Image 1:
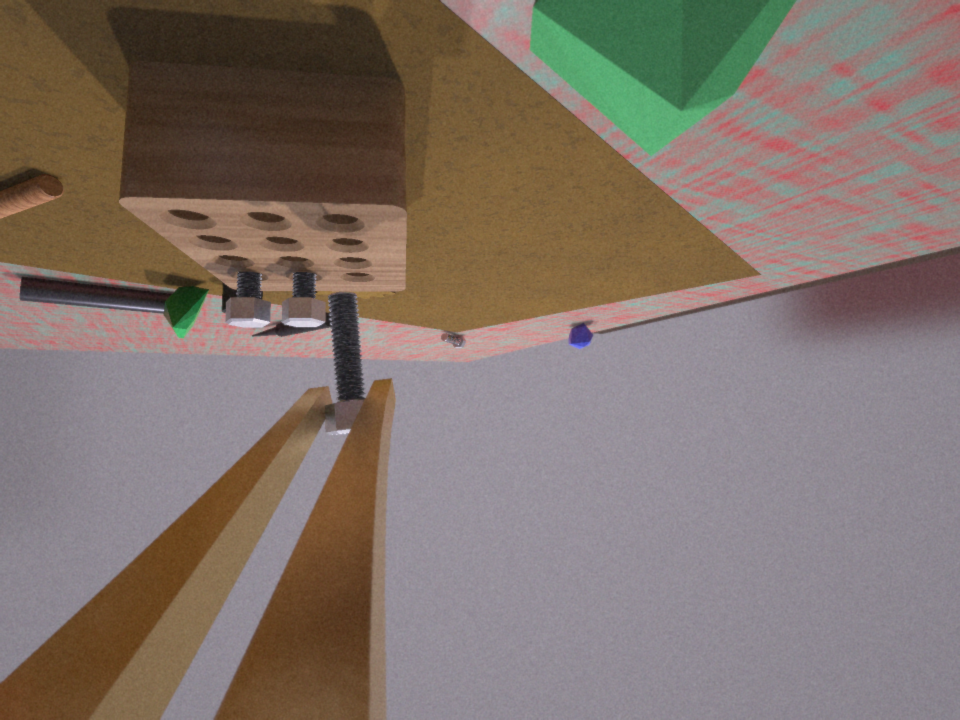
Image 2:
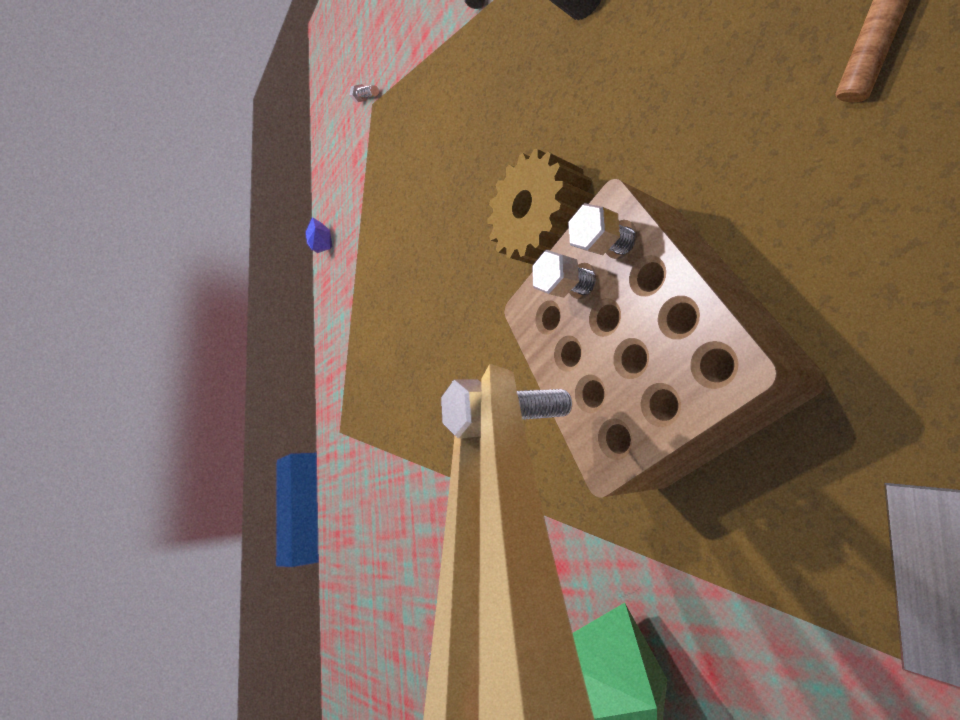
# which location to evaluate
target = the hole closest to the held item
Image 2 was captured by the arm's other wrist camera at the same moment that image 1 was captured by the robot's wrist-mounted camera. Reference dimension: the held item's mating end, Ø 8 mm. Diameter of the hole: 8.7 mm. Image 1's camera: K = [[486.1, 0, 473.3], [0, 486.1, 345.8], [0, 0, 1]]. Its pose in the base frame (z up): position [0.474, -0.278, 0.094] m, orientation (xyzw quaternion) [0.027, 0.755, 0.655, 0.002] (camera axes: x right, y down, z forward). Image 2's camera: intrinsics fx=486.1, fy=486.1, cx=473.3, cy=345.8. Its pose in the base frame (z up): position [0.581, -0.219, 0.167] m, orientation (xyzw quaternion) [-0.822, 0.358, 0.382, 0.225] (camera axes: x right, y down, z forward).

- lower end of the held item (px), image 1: [342, 295]
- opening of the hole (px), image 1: [347, 245]
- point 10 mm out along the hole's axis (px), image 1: [347, 279]
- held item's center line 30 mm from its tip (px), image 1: [351, 404]
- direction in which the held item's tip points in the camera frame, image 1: [-0.12, -0.98, 0.15]
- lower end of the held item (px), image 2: [563, 402]
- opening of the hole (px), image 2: [589, 393]
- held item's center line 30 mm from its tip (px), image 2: [477, 407]
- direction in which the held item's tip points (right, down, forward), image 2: [0.82, 0.03, 0.57]
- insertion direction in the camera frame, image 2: [0.79, 0.10, 0.61]
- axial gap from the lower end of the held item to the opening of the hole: 16 mm
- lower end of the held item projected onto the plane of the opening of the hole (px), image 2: [597, 404]
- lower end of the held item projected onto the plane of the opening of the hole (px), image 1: [342, 240]
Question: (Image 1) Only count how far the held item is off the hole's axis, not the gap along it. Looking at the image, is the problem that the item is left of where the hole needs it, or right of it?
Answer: It's left of it.
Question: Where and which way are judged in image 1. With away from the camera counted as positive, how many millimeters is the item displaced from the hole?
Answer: -4 mm
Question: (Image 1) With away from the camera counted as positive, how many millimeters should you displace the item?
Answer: 4 mm
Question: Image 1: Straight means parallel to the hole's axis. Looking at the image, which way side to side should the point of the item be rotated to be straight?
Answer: Right
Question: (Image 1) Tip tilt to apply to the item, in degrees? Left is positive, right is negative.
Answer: -5°
